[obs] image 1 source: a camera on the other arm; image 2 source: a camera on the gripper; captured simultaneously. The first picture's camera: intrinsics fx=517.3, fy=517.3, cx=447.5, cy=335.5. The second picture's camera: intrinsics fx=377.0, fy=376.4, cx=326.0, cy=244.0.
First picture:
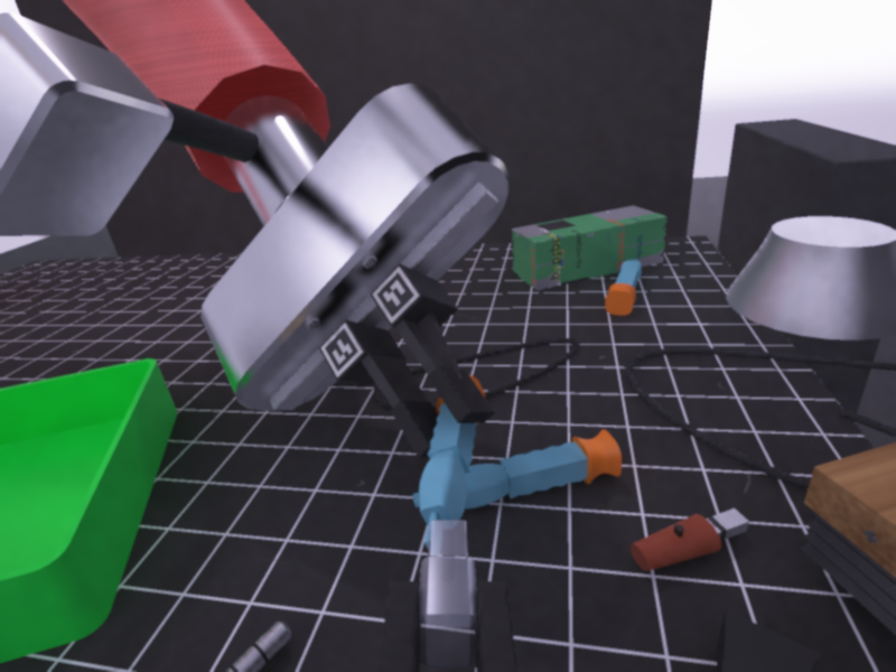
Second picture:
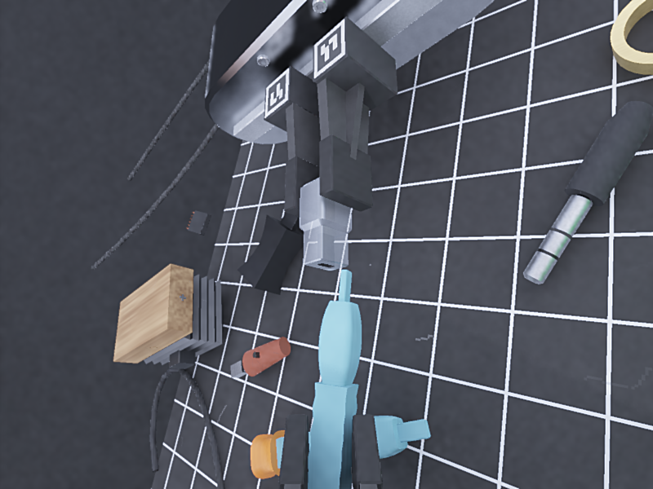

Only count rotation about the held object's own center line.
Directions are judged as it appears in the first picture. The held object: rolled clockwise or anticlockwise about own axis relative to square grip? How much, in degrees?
clockwise, 22°

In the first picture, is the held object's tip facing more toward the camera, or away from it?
toward

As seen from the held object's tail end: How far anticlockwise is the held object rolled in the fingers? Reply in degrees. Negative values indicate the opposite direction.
22
